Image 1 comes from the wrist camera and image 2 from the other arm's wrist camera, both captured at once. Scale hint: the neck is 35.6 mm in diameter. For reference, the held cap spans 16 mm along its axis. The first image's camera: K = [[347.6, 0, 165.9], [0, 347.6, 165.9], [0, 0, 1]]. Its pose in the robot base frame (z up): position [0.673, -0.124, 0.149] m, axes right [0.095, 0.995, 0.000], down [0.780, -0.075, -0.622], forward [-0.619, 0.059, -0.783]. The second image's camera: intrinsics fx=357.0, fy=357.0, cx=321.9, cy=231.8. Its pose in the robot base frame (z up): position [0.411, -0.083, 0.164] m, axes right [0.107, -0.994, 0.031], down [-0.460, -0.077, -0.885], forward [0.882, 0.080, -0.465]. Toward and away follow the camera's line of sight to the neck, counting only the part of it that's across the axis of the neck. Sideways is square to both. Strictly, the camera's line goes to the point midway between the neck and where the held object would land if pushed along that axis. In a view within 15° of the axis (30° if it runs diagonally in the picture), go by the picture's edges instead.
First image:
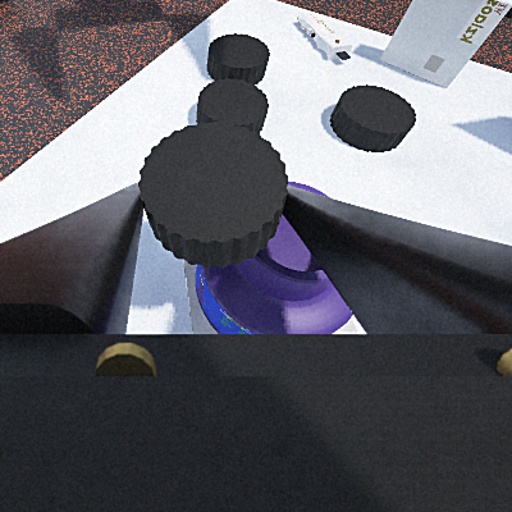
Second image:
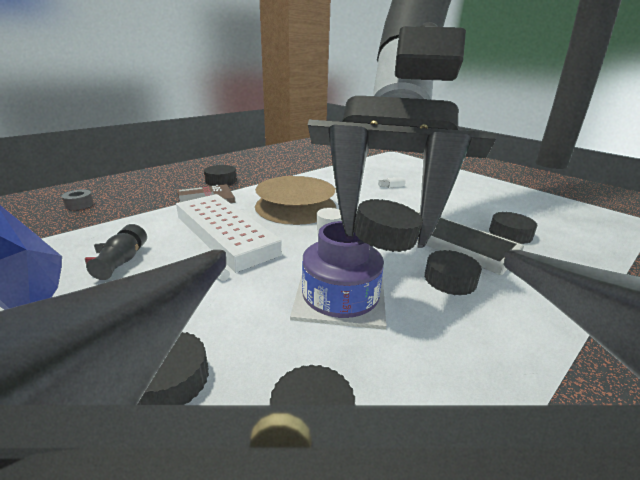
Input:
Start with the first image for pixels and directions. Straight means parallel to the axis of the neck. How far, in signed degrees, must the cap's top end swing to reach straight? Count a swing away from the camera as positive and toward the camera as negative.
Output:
+4°
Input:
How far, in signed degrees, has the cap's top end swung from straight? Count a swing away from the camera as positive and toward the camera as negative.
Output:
-4°
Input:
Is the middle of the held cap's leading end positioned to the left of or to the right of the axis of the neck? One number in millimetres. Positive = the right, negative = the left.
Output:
-25.7
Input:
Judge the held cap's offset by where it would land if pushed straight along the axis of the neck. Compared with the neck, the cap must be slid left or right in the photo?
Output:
Right
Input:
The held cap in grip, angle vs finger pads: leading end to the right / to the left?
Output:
Right
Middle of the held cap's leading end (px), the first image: [212, 204]
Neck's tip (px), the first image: [296, 226]
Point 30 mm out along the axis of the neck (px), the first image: [332, 165]
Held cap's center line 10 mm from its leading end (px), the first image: [211, 186]
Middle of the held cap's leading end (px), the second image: [384, 234]
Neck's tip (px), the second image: [344, 232]
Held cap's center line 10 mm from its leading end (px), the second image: [388, 221]
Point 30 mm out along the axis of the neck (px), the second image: [347, 190]
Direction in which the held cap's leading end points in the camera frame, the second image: [-0.16, 0.87, 0.48]
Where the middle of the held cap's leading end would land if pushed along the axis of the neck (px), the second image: [383, 240]
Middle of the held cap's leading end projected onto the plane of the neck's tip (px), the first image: [211, 212]
